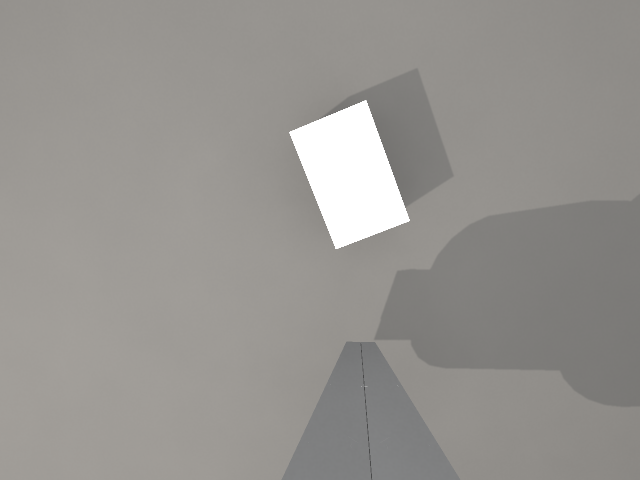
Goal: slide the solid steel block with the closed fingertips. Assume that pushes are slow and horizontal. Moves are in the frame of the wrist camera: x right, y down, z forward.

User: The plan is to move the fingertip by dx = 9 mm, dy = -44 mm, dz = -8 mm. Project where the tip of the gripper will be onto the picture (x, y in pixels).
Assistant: (391, 213)

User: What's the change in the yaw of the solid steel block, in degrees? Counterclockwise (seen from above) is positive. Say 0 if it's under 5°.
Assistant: 19

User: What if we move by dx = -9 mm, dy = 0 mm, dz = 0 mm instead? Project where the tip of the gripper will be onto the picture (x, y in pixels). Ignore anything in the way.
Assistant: (329, 356)
